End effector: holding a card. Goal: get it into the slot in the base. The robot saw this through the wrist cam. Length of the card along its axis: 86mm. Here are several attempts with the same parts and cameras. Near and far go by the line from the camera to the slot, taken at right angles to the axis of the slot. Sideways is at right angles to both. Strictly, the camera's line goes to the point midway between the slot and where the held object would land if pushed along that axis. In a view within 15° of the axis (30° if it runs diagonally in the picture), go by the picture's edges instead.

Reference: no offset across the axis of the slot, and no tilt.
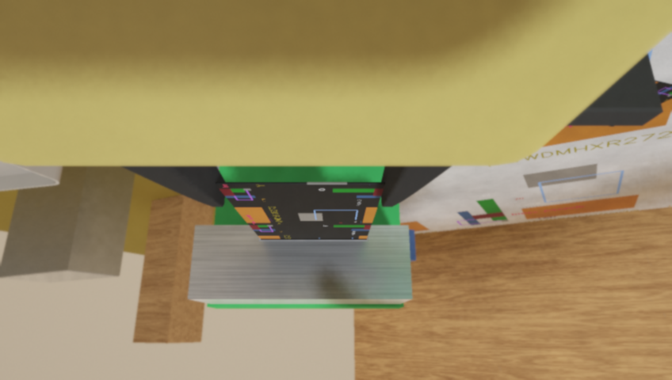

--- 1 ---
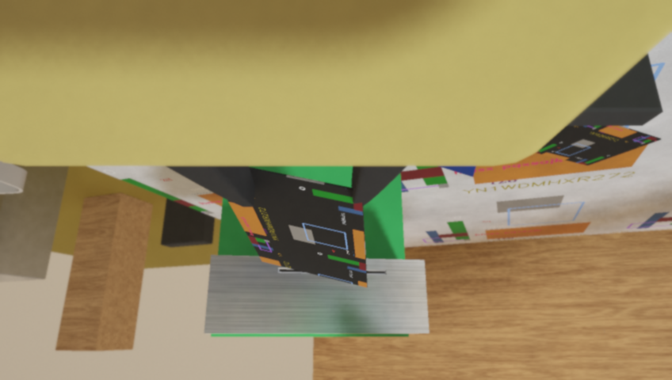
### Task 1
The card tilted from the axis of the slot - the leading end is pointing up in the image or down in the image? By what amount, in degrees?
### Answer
13.9° down
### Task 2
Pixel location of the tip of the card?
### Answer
(313, 273)

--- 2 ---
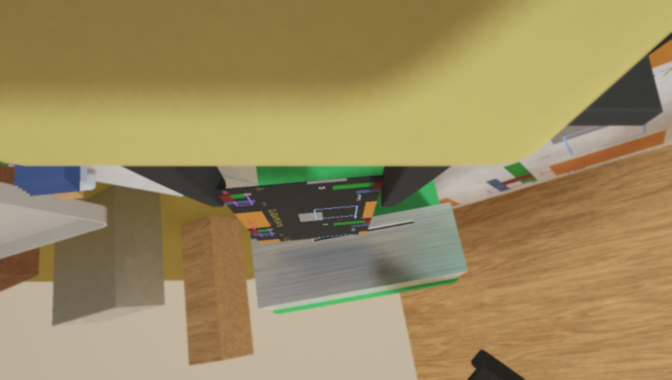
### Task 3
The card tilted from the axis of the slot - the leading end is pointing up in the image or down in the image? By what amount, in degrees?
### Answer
1.2° down
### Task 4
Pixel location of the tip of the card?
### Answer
(313, 237)

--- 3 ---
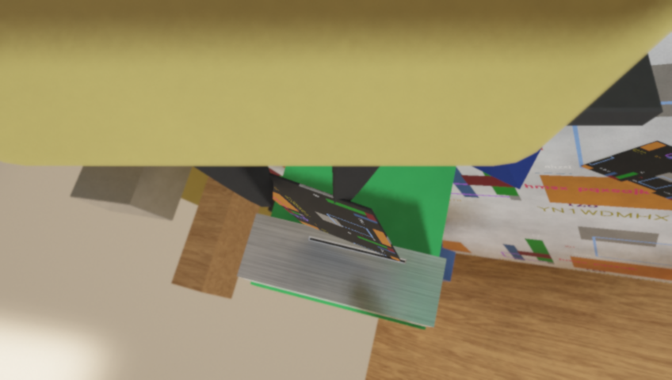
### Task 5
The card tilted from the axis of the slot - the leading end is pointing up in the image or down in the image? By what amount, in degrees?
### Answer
2.9° down
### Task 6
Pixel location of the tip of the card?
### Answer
(349, 241)

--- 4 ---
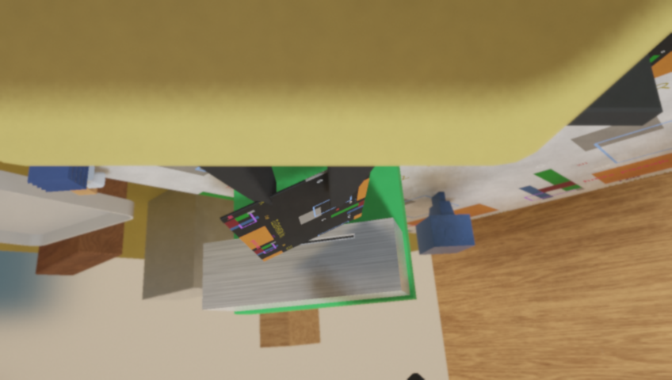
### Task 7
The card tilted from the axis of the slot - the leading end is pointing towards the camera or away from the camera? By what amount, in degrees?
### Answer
12.9° away
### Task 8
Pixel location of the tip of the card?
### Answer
(312, 237)

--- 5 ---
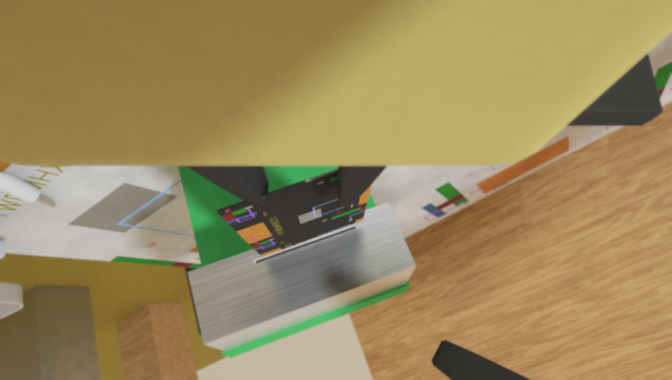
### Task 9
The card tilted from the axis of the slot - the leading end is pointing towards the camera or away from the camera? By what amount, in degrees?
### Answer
6.9° away
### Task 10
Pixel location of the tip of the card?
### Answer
(312, 237)
